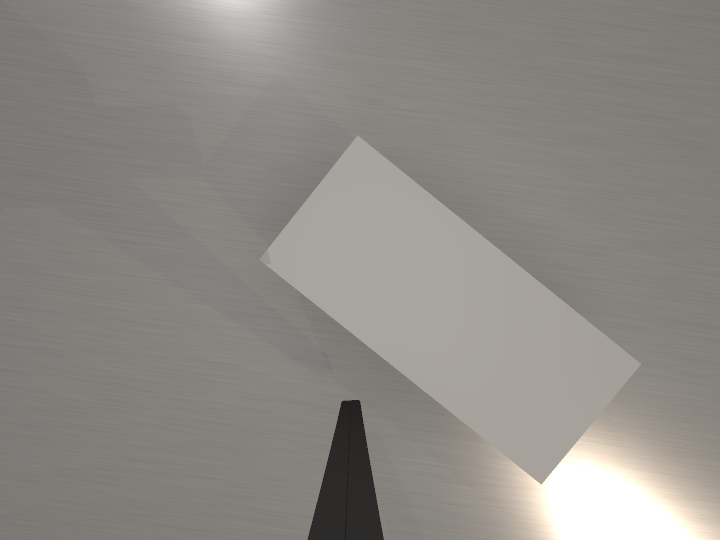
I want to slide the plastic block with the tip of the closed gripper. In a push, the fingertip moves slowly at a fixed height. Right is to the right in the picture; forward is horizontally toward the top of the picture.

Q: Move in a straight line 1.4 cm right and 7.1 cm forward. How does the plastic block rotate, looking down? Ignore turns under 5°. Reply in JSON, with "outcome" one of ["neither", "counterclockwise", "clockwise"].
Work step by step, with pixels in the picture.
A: The push goes from [351, 405] to [387, 227].
In the picture, it goes mostly up.
The center of mass is at [438, 305].
The push's line passes left of the center of mass.
Pushing up, left of the center of mass, turns it clockwise.
Answer: {"outcome": "clockwise"}
